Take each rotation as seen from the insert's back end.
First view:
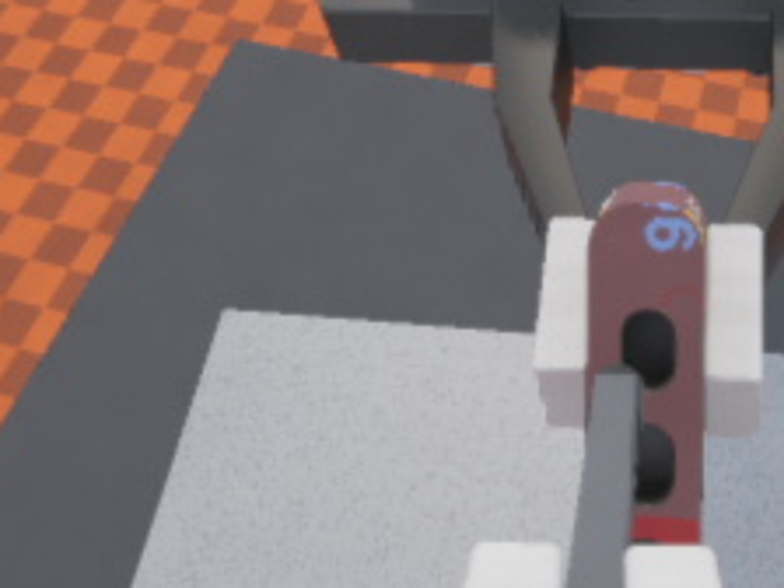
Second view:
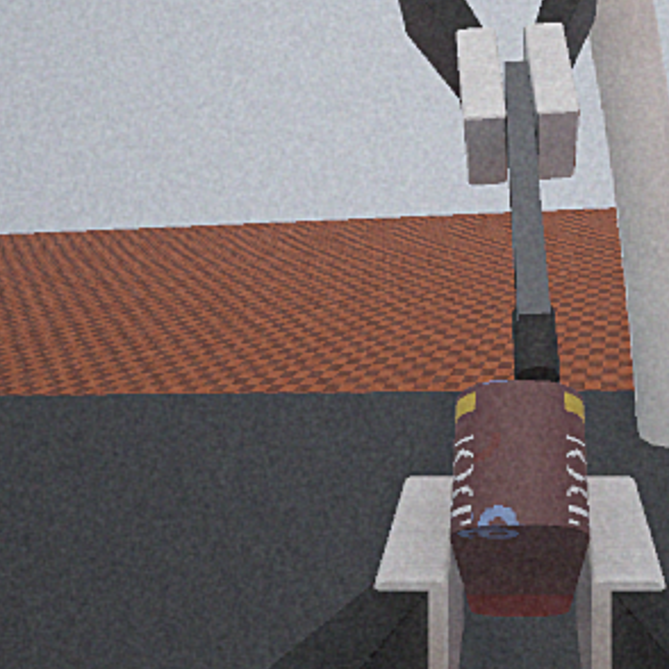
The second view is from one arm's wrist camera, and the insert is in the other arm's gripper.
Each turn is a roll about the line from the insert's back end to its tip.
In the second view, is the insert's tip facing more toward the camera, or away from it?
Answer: Toward
